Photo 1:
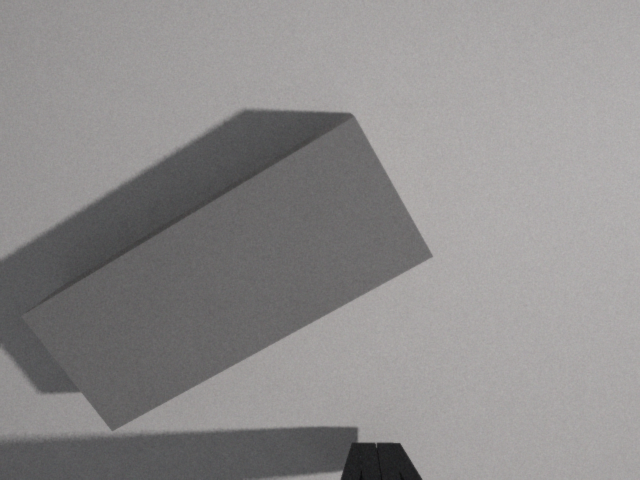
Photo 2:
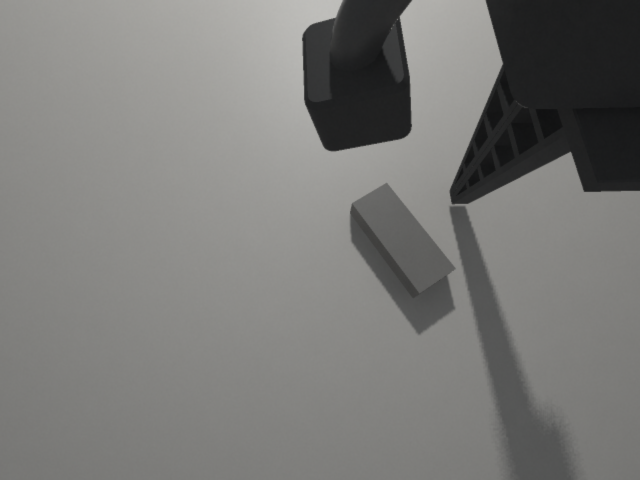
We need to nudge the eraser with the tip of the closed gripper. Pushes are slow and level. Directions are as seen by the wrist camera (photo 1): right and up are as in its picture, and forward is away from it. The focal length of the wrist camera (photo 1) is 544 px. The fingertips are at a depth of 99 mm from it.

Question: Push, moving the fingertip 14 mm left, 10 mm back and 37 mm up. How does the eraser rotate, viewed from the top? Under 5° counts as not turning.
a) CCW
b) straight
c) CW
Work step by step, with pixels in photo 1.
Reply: The push goes from (375, 465) to (295, 265).
In photo 1, it goes mostly up.
The center of mass is at (230, 273).
The push's line passes right of the center of mass.
Pushing up, right of the center of mass, turns it counterclockwise.
Answer: a
